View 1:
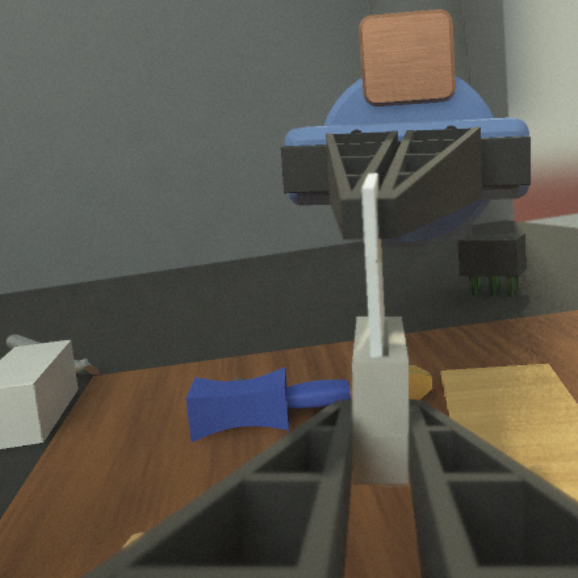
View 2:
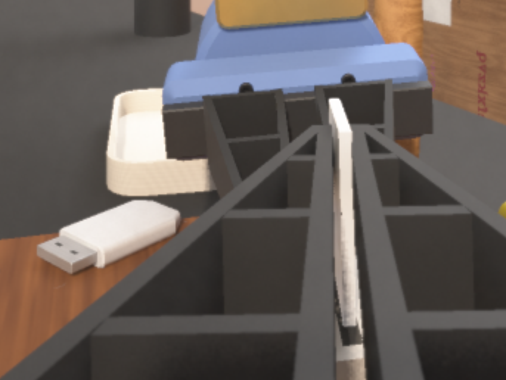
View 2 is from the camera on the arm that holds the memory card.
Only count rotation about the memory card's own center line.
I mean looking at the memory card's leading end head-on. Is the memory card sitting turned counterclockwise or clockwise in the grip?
clockwise
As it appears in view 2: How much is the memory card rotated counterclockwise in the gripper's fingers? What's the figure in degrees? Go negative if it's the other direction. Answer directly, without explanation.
+4.0
